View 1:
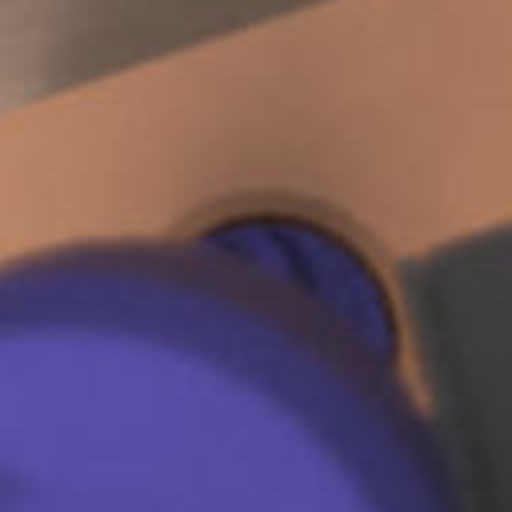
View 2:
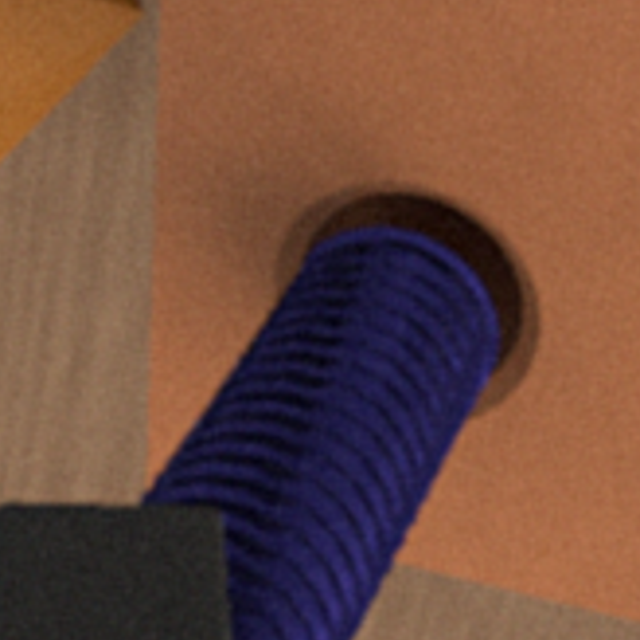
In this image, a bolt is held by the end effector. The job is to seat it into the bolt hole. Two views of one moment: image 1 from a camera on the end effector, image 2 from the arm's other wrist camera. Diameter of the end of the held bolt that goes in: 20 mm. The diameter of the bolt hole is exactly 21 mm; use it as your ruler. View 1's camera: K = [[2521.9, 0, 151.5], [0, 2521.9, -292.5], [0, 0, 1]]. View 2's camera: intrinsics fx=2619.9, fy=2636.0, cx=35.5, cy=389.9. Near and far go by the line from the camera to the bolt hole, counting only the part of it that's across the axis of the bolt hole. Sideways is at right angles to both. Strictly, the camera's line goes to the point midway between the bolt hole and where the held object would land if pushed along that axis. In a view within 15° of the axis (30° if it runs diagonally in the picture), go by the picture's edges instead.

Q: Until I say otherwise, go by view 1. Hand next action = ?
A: It's lined up and straight, so guide it straight in.
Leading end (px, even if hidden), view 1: (265, 352)
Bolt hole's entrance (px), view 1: (267, 348)
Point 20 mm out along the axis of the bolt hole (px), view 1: (248, 382)
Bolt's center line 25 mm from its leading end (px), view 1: (240, 396)
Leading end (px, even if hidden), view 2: (395, 320)
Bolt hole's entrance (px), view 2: (404, 306)
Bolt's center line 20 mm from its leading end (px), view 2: (326, 434)
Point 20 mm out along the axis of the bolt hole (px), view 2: (336, 419)
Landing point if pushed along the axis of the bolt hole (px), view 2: (403, 306)
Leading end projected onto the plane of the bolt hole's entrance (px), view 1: (268, 348)
